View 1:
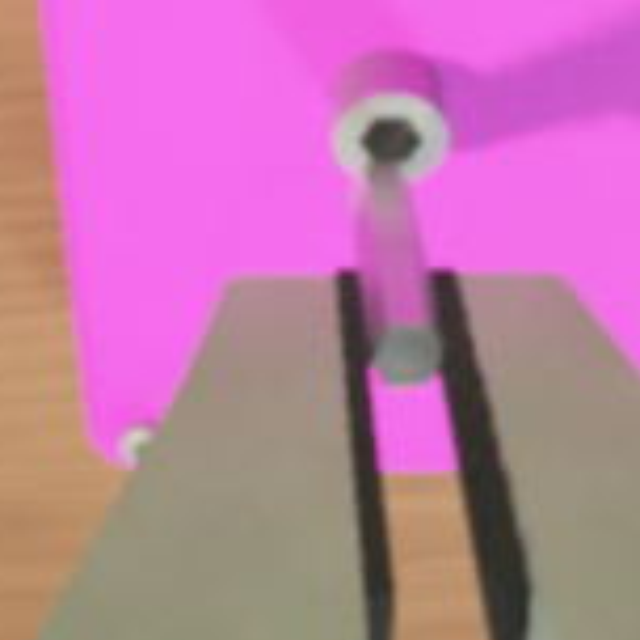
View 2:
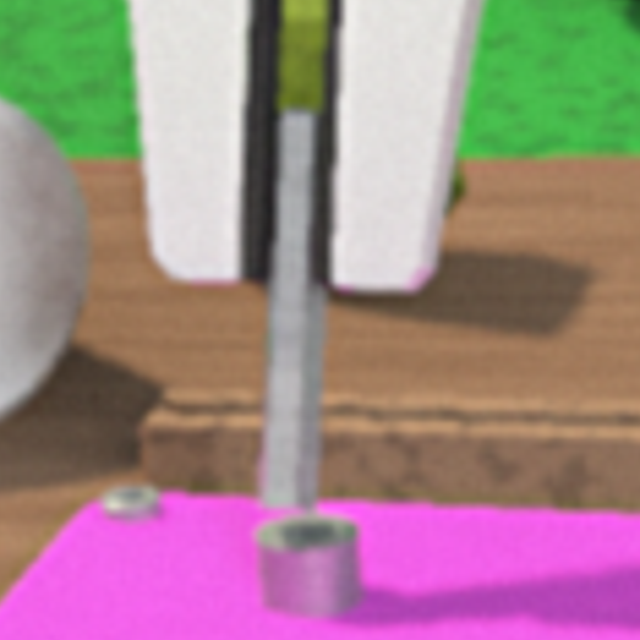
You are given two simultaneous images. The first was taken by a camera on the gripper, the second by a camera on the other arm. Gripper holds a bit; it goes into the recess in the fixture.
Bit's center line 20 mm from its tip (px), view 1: x=396, y=291
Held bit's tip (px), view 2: x=287, y=511
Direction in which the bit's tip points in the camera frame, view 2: [-0.06, 0.99, 0.13]
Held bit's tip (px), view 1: x=380, y=189
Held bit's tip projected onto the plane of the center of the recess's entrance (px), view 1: x=379, y=167

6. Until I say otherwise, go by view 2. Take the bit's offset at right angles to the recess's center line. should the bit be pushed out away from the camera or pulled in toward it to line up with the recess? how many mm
pushed out away from the camera, 2 mm

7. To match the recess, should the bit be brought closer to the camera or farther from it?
Farther
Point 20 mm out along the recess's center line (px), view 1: x=402, y=332

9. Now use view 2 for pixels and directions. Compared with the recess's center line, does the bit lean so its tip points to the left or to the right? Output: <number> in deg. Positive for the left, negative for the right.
6.6

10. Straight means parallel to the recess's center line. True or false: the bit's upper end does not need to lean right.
true

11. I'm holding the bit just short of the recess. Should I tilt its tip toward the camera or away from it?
Away from the camera.
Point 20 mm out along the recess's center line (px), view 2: x=291, y=287

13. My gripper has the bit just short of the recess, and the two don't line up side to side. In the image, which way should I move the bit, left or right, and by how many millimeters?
Right, 1 mm

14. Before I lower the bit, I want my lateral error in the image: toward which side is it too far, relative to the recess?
The left.
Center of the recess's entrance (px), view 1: x=390, y=140
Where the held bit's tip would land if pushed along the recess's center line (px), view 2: x=289, y=542
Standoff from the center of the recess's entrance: 3 mm
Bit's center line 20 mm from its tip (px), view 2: x=299, y=252
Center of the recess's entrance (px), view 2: x=307, y=531
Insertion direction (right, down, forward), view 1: [0.01, -0.52, 0.86]
